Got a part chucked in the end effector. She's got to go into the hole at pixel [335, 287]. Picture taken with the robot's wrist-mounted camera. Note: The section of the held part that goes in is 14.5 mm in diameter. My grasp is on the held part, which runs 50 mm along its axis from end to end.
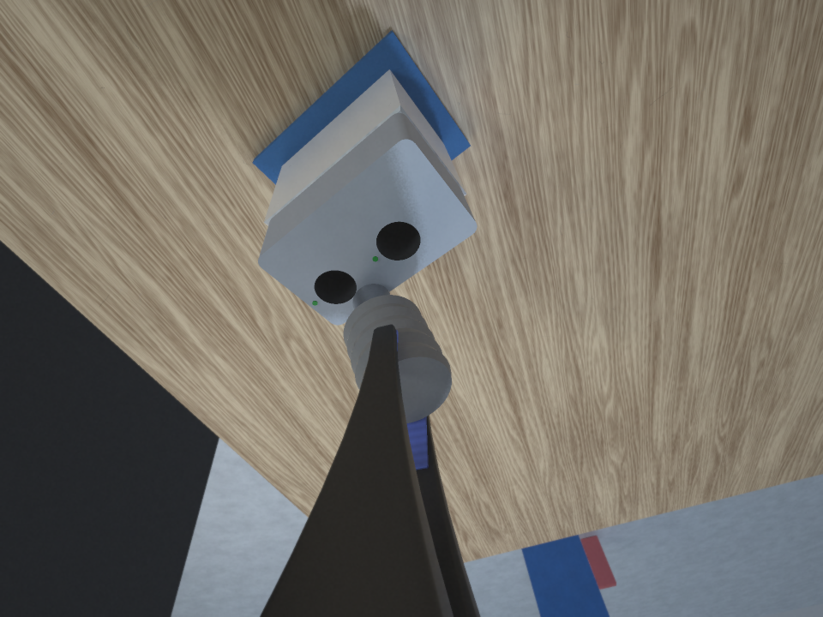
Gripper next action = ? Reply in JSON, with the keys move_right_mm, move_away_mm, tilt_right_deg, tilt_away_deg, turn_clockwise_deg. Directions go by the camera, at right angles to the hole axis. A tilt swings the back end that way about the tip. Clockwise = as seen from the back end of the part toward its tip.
{"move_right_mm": -13.1, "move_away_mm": -4.4, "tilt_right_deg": -10, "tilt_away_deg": 6, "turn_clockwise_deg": 0}
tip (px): x=371, y=299
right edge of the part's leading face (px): x=389, y=298
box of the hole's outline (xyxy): [314, 270, 356, 304]
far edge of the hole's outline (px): x=336, y=304
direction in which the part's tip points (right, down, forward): [-0.29, -0.53, 0.79]
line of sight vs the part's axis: 34 degrees
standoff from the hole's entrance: 1.6 mm
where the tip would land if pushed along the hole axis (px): x=371, y=297
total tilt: 12 degrees
